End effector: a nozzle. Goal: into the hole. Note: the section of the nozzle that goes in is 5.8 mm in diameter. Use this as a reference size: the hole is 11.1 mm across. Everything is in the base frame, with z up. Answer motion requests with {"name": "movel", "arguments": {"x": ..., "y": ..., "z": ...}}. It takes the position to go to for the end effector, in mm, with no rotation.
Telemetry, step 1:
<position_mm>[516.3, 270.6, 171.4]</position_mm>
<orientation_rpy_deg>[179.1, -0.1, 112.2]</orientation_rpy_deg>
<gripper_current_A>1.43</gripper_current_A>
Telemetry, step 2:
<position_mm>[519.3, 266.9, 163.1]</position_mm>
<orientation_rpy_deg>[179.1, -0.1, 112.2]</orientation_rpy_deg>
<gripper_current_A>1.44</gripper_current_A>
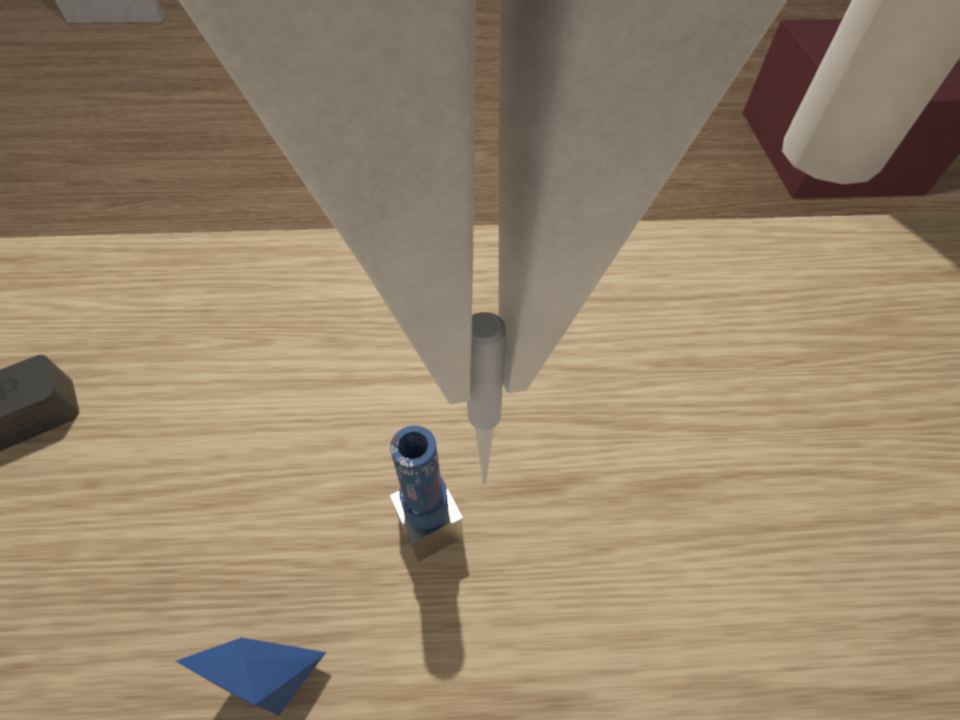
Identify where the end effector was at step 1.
[516.3, 270.6, 171.4]
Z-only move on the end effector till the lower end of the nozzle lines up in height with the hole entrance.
{"name": "movel", "arguments": {"x": 519.3, "y": 266.9, "z": 151.3}}
